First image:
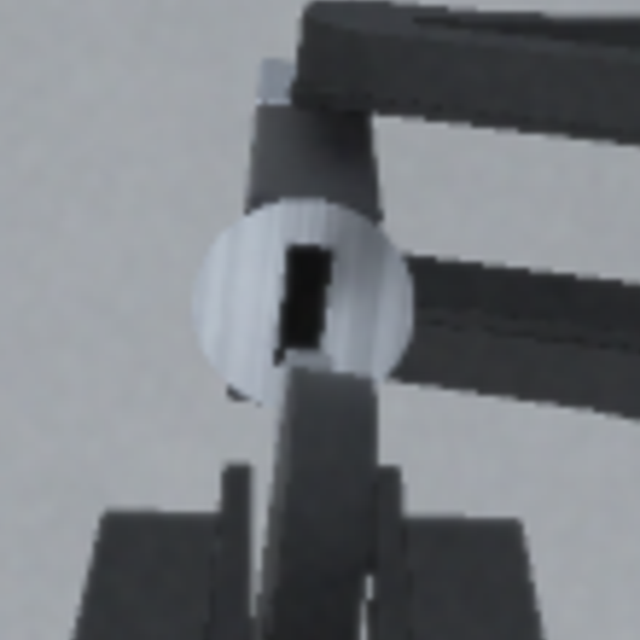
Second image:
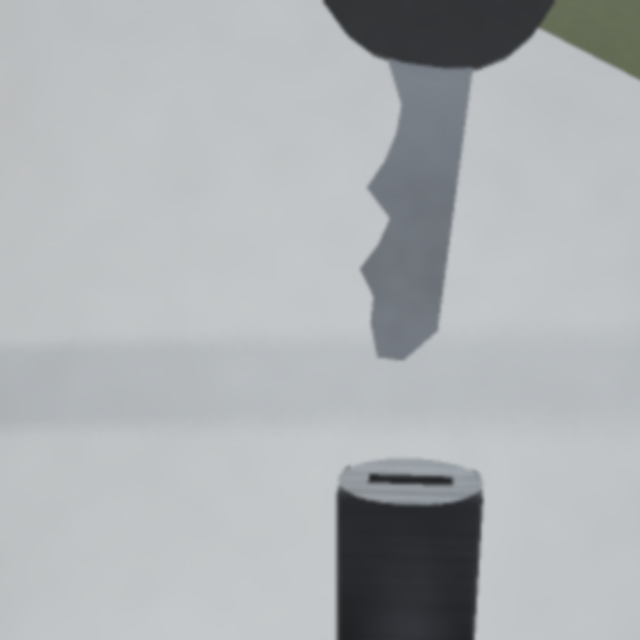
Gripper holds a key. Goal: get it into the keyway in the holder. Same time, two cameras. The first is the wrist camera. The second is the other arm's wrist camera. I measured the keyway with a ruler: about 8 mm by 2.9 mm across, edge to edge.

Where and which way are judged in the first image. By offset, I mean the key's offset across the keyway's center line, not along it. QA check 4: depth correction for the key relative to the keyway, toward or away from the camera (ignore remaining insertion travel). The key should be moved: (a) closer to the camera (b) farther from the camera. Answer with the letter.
a

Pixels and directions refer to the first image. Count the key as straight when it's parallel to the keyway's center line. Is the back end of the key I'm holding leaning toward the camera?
Yes.
